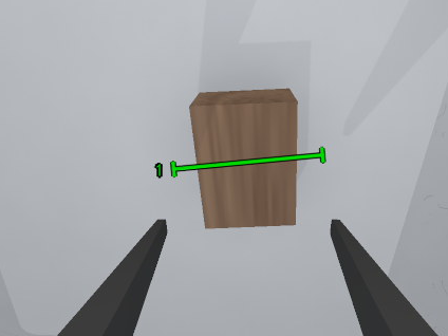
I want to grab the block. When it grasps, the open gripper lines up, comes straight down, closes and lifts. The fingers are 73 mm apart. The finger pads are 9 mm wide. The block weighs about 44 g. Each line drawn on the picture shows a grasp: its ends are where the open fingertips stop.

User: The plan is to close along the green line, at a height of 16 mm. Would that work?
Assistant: Yes
